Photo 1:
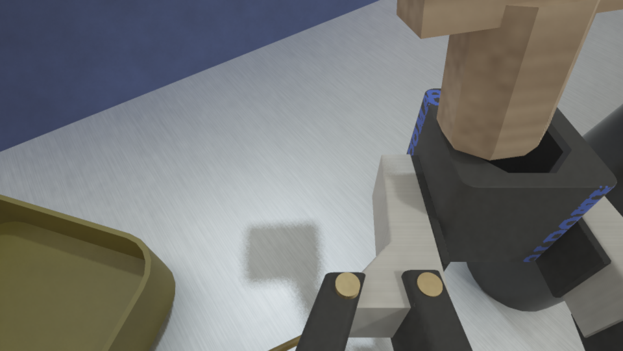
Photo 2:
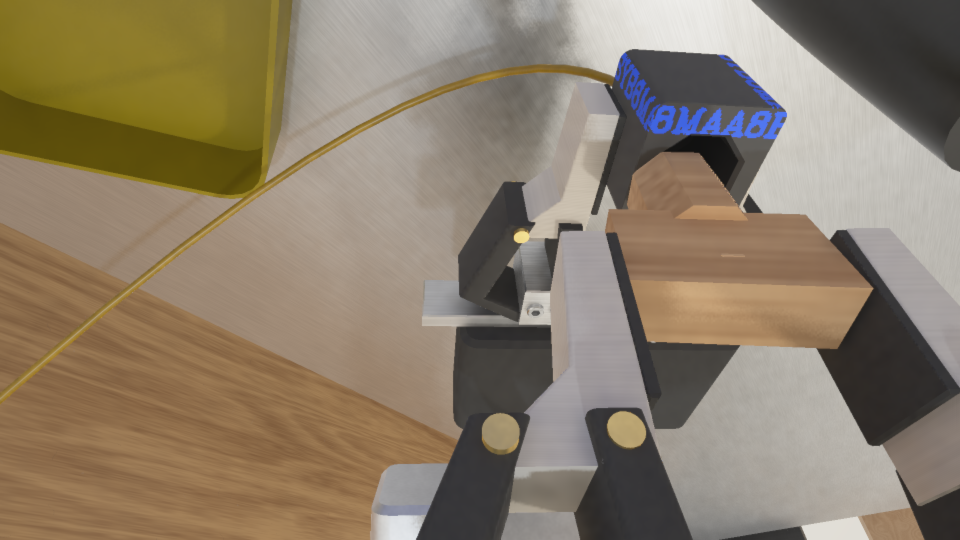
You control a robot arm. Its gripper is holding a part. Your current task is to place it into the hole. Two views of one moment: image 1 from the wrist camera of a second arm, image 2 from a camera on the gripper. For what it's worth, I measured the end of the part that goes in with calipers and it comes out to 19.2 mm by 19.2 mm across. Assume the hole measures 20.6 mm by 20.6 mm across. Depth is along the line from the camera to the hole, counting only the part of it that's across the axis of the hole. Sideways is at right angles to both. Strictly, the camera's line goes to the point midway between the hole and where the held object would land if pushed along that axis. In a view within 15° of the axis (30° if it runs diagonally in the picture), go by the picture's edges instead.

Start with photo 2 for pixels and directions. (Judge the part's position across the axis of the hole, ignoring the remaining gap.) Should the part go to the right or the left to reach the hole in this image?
The right
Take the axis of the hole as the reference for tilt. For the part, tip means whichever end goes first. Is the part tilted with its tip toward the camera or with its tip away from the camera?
It's tilted 10° with its tip away from the camera.
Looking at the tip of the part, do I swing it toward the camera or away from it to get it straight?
Toward
